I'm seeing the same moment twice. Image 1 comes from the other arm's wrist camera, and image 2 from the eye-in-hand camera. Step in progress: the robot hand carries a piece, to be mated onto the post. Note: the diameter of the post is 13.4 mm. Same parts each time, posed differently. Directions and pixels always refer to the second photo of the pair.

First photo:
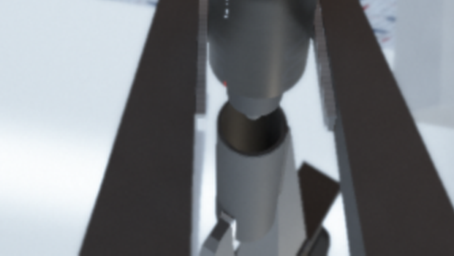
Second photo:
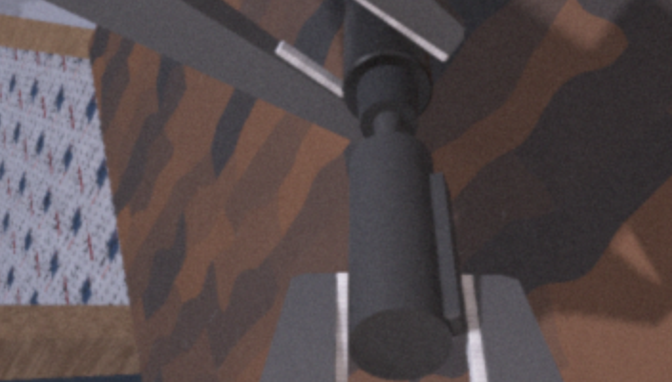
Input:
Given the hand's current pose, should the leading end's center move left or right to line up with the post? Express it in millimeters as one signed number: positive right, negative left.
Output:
0.0
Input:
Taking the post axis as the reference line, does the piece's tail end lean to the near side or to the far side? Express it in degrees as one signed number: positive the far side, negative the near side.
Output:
0
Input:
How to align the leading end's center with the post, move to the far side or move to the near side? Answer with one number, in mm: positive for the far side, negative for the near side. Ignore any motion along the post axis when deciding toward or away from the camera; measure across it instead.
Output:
0.0
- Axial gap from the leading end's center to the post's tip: 5.4 mm

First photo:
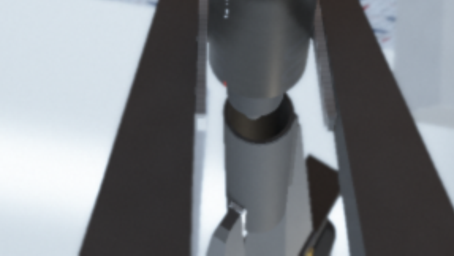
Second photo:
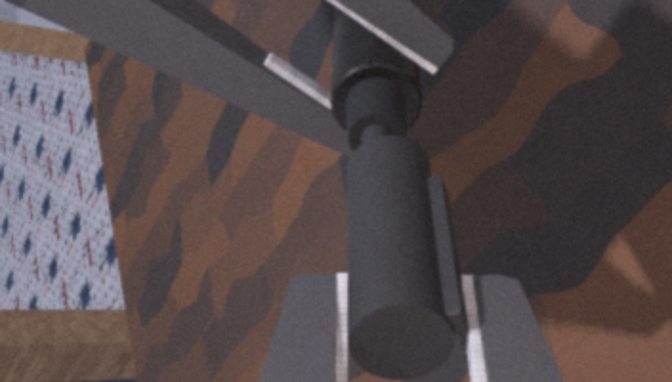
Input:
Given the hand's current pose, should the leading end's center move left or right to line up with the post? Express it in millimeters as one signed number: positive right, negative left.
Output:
-2.0
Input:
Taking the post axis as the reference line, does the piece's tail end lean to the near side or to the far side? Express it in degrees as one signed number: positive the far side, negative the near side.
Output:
-1
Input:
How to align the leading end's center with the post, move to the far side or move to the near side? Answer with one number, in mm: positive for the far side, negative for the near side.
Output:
0.3
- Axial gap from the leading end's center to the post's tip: 2.6 mm

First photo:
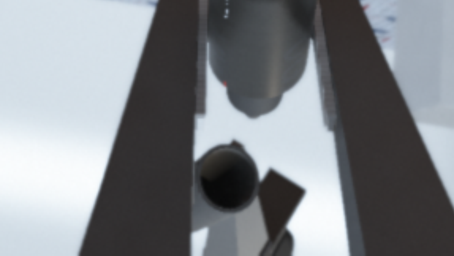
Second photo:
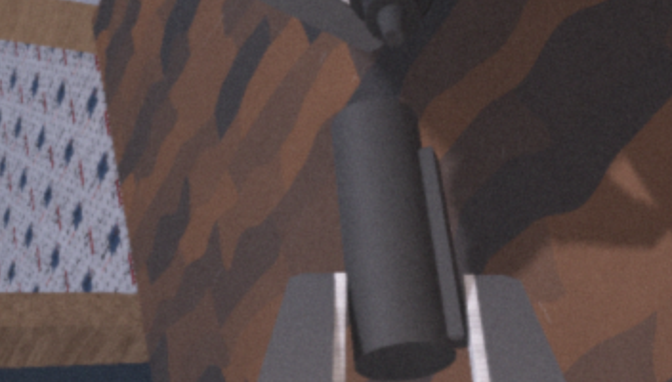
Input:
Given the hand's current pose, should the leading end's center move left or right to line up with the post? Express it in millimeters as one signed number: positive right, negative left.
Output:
4.7
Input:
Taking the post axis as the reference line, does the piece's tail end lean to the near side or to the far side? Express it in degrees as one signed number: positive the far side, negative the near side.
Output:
20
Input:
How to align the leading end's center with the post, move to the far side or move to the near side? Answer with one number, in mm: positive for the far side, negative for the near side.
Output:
-2.6
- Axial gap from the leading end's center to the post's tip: 27.8 mm
